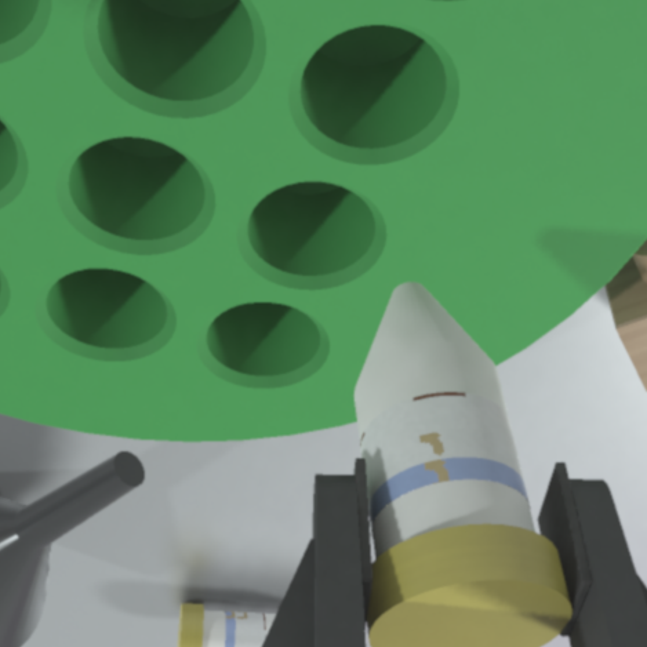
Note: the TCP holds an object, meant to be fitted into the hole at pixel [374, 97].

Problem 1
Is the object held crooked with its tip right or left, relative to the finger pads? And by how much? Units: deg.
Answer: Left, 4°

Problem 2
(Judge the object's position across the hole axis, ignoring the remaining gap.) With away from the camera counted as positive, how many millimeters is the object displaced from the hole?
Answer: 12.8 mm

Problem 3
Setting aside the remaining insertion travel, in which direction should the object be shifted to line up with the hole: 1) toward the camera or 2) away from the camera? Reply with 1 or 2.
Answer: 1

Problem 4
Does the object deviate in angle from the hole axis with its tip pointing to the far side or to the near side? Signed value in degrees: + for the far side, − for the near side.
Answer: 0

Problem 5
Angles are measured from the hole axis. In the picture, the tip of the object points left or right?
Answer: left

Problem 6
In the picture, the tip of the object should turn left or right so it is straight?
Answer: right
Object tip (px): (409, 293)
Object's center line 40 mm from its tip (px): (461, 583)
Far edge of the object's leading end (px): (410, 305)
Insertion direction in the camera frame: [-0.04, -0.81, 0.59]
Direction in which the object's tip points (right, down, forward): [-0.09, -0.80, 0.59]
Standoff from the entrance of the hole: 22.2 mm
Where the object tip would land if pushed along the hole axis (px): (396, 174)
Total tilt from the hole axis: 3°
